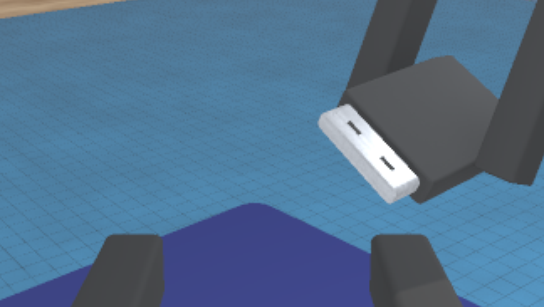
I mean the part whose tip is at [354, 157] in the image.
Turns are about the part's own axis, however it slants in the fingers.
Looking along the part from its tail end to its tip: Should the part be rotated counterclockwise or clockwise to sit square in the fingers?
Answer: Clockwise

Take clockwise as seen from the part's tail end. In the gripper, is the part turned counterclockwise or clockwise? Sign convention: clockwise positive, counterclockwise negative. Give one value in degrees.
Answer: -23
